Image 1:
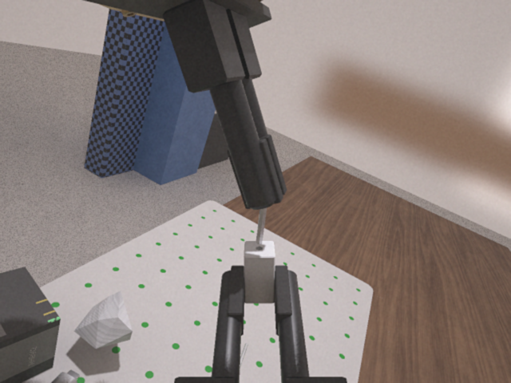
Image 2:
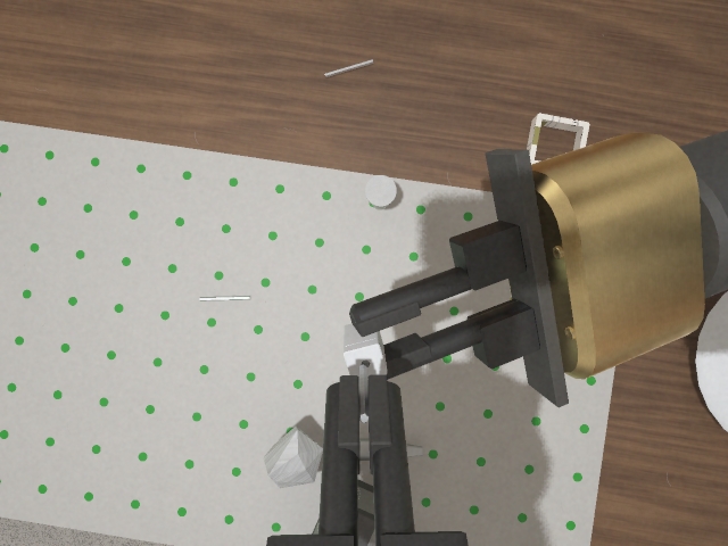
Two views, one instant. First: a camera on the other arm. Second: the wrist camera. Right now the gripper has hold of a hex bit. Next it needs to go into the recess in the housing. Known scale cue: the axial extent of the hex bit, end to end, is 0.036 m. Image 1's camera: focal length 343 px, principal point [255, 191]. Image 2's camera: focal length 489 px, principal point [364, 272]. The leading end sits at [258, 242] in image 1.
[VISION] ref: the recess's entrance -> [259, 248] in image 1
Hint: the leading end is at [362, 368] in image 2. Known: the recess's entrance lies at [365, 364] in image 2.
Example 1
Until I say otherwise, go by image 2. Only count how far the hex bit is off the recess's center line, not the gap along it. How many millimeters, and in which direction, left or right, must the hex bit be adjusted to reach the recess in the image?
1.1 mm, right

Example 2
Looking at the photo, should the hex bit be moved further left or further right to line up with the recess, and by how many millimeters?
Further right, 1.1 mm

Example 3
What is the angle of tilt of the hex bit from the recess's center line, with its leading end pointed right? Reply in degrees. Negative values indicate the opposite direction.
0

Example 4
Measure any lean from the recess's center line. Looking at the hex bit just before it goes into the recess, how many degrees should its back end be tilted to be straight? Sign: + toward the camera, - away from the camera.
-7°

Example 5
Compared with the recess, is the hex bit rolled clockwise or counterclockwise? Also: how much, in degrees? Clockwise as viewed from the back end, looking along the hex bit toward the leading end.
Can't tell exactly from this view: probably between 19° clockwise and 15° counterclockwise. A closer look or another angle would help.
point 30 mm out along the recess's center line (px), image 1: [259, 182]
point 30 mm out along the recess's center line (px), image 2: [368, 412]
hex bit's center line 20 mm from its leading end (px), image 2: [363, 393]
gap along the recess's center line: 2.1 mm
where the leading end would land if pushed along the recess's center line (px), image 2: [362, 365]
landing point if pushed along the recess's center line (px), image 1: [258, 246]
